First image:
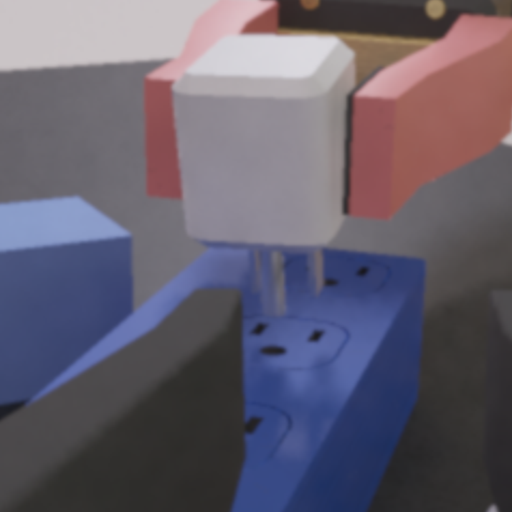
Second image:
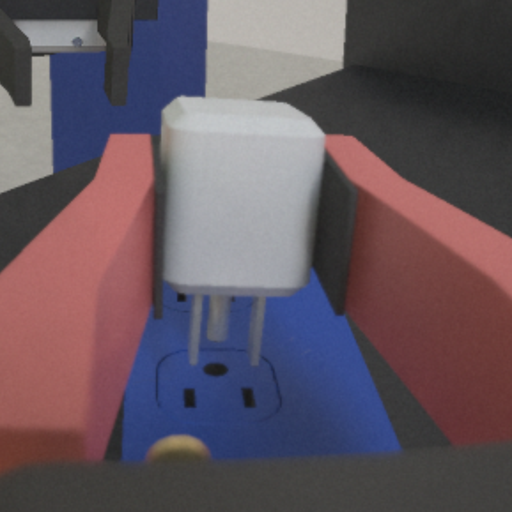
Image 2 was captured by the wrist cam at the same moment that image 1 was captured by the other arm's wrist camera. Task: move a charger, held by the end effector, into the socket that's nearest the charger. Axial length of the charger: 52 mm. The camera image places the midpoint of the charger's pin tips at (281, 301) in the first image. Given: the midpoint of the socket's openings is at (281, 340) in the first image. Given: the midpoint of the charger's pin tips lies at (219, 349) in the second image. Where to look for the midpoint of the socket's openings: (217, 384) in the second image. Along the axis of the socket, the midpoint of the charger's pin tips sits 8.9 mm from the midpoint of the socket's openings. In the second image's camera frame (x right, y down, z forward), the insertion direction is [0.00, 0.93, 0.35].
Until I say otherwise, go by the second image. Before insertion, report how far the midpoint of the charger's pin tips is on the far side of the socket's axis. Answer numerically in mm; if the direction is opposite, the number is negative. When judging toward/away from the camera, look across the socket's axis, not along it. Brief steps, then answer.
The second image: bottom at (219, 349), socket at (217, 384)
The first image: bottom at (281, 301), socket at (281, 340)
Let g be the gap along the axis, d the offset away from the second image's camera, and s the offset to the right in the second image
s ≈ 0.0 mm
In the second image it looks 7.4 mm out along the axis: 0.82 g + 0.57 d = 7.4
In the first image it looks 8.3 mm out along the axis: 0.93 g - 0.34 d + 0.14 s = 8.3
Solving: g = 9.0 mm, d = 0.1 mm
=> +0.1
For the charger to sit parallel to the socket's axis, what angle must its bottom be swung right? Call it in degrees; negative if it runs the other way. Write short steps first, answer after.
Bottom at (219, 349)
50 mm back along its center line: (239, 117)
If it were straight, that would be at (231, 124)
The difference has a component of 7.6 px right
At about 5.16 px/mm, that's 7.6 / 5.16 = 1.5 mm
Its rear end leans asin(1.5 / 50) = 2° that way, so its bottom points left
=> +2
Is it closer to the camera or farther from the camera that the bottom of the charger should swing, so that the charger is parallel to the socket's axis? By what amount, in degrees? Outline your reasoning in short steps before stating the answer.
If it were straight, the charger would be seen about 58° from end-on
It's seen about 66° from end-on
Its rear end leans 66 - 58 = 8° farther from the camera, so its bottom points closer to the camera
=> Farther, 8°
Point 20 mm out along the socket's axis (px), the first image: (283, 250)
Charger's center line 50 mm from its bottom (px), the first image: (265, 66)
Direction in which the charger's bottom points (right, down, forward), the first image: [0.02, 0.88, 0.48]
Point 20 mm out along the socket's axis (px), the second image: (222, 305)
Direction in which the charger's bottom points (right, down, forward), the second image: [-0.05, 0.97, 0.22]
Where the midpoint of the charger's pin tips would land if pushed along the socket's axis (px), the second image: (217, 383)
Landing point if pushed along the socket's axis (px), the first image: (280, 341)
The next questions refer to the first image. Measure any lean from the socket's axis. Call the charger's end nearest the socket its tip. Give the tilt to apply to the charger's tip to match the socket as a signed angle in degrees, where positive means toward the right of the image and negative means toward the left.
-5°
